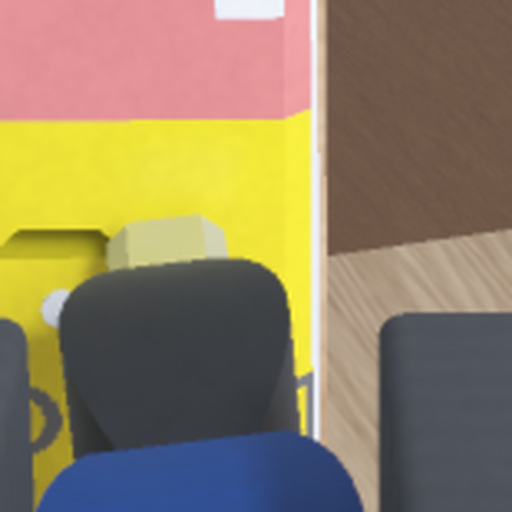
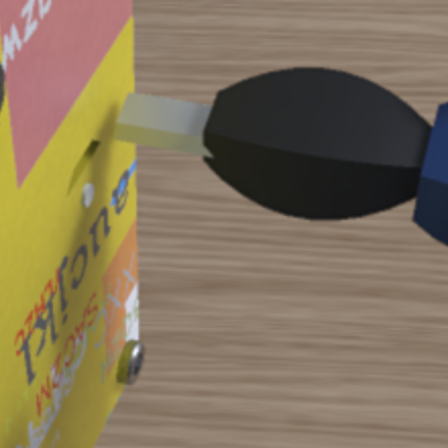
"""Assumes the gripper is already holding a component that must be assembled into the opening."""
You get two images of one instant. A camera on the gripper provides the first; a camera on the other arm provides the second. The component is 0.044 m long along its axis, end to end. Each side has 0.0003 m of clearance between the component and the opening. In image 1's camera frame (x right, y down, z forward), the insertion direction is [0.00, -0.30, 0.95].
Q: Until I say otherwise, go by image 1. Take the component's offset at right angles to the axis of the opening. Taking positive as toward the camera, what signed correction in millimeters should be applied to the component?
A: -2.5 mm
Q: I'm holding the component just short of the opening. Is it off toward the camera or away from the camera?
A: It's off toward the camera.
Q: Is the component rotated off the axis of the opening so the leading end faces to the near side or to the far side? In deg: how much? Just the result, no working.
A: far side, 1 degree
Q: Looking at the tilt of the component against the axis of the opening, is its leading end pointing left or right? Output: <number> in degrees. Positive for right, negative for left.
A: -5
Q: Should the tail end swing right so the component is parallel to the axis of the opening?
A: no
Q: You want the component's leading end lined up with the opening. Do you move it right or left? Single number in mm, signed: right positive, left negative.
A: -5.3
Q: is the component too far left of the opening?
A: no
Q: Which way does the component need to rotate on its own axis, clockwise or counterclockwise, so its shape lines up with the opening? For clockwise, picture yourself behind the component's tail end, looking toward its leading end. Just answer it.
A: clockwise
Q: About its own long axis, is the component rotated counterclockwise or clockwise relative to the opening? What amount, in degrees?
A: counterclockwise, 4 degrees
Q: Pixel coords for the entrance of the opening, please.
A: (59, 243)
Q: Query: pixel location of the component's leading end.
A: (164, 226)
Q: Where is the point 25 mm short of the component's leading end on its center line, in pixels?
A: (191, 482)
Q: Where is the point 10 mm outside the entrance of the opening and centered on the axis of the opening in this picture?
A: (41, 334)
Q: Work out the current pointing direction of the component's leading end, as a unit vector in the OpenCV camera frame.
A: [-0.09, -0.30, 0.95]
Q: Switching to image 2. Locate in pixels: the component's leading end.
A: (122, 111)
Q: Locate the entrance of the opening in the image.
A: (83, 162)
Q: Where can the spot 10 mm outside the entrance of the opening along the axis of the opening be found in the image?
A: (192, 189)
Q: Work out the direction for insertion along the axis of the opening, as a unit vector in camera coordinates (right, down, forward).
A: [-0.93, -0.29, 0.24]
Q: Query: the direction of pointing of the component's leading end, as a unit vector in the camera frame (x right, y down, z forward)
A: [-0.95, -0.22, 0.20]
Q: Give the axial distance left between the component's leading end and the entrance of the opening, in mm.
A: 1.4 mm
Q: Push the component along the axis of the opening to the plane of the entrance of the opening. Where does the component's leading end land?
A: (107, 107)
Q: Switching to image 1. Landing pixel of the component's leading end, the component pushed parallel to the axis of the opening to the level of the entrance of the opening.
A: (165, 215)
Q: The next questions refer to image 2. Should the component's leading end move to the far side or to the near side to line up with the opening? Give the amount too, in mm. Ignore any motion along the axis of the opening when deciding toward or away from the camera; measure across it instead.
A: near side, 3.1 mm
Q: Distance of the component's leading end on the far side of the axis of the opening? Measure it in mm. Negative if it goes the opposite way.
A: 3.1
